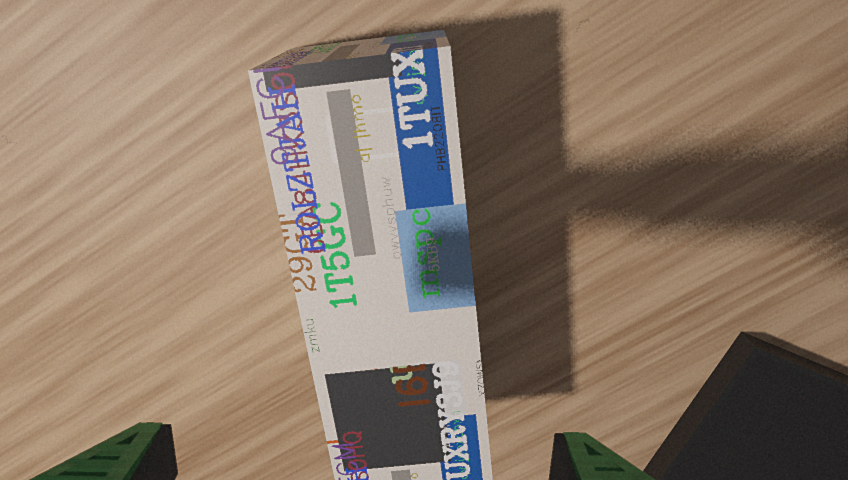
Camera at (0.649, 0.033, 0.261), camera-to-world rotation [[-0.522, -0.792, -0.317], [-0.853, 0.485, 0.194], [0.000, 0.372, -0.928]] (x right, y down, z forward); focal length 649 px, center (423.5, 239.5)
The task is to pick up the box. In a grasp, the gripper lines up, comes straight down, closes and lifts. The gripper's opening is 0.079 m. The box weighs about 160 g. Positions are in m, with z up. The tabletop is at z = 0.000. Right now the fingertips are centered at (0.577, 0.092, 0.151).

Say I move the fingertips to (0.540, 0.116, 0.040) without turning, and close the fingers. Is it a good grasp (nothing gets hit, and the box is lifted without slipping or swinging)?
Yes.
